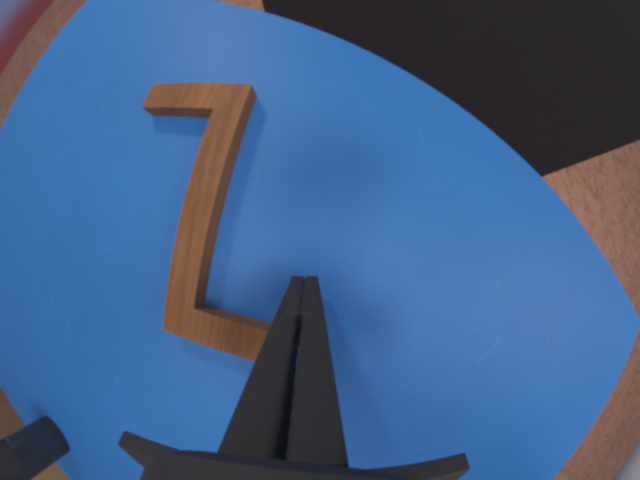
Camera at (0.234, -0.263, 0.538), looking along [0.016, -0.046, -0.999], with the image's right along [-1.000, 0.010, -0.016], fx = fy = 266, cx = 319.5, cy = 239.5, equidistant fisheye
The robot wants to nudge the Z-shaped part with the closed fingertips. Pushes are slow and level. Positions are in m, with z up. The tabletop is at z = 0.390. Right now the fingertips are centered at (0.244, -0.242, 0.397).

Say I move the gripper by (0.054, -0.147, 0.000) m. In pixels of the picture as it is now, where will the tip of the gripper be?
(226, 66)

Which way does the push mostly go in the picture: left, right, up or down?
up

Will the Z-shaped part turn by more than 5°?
Yes.
